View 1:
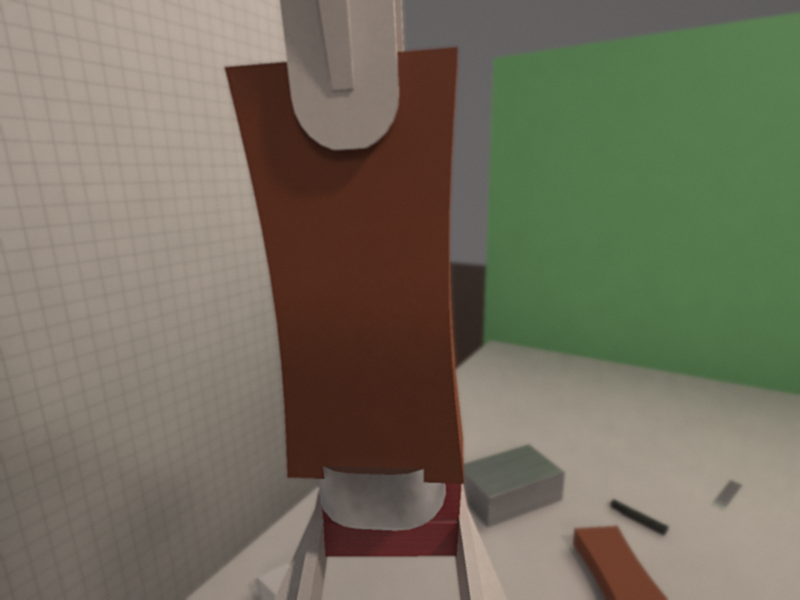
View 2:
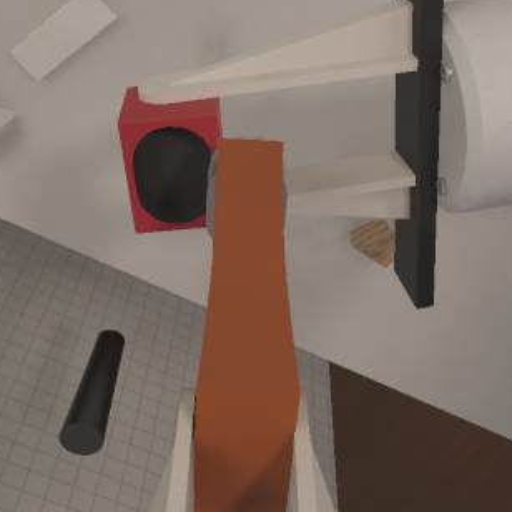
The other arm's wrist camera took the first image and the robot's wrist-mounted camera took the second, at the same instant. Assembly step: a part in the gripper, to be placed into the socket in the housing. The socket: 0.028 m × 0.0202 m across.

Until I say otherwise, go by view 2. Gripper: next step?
Tilt the part's back end 2 degrees right and 4 degrees to the near side, pivoting on its tip. Twist it 7 degrees counterclockwise, as seen from its back end. Shift the part 18 mm left. Then push it straight in.
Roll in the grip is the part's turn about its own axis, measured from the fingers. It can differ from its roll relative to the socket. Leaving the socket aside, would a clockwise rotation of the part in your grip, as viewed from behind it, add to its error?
Yes
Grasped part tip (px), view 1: (382, 496)
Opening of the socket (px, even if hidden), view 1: (391, 446)
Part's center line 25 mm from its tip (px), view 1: (374, 392)
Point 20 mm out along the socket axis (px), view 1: (391, 376)
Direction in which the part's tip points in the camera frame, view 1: [0.05, 0.95, 0.30]
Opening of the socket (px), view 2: (174, 176)
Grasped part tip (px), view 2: (246, 178)
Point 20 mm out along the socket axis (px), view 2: (170, 219)
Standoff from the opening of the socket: 1 mm
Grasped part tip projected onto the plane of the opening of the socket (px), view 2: (246, 176)
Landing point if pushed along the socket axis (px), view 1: (383, 500)
